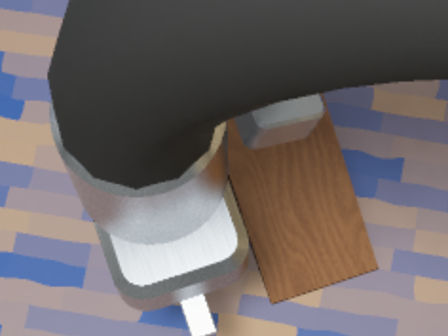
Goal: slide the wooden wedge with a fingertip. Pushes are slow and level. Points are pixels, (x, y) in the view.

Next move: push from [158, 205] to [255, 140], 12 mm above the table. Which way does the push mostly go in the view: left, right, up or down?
right

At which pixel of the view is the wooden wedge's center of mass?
[287, 177]

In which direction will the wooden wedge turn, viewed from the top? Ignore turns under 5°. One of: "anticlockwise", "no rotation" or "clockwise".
clockwise
